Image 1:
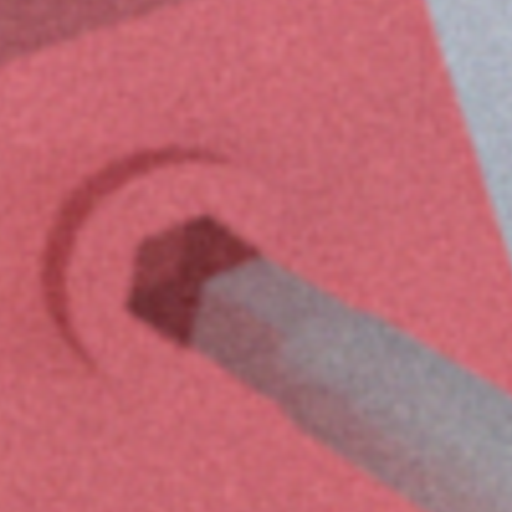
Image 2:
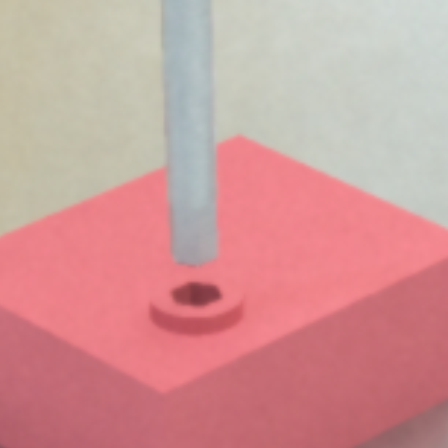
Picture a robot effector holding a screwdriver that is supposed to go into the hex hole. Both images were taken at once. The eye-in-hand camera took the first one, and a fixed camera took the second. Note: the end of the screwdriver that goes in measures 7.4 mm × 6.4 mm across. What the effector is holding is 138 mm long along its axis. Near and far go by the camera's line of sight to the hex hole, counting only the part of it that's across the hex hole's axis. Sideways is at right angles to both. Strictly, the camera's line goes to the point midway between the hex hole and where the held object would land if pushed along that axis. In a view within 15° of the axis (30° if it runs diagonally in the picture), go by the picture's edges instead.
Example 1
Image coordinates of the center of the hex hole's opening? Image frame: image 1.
(195, 281)

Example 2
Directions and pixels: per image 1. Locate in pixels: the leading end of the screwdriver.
(250, 317)

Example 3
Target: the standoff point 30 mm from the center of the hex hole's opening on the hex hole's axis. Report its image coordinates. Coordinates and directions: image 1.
(472, 453)

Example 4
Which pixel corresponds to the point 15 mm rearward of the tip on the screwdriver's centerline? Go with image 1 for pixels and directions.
(388, 403)

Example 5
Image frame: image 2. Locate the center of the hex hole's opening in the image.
(196, 294)

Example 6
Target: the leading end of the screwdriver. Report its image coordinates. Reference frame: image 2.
(194, 256)

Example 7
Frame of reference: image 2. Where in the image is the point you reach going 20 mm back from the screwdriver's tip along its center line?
(190, 135)

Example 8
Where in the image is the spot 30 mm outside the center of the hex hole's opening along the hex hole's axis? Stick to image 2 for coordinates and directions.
(191, 112)

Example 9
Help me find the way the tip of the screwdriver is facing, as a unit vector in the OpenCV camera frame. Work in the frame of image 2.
[0.03, 0.90, 0.44]

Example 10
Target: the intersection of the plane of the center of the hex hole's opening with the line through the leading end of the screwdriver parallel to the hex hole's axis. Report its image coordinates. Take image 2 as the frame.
(195, 294)

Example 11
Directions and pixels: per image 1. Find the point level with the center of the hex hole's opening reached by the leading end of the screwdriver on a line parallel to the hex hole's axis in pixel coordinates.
(197, 284)

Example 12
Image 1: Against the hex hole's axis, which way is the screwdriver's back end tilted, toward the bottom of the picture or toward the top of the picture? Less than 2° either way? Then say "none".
none

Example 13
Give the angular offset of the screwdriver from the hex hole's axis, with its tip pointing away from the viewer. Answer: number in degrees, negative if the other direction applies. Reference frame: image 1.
0

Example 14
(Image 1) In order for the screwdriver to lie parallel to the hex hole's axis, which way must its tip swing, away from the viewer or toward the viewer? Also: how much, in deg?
0°

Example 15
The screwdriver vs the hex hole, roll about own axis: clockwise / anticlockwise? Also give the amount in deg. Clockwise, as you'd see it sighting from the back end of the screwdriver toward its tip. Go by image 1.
0°
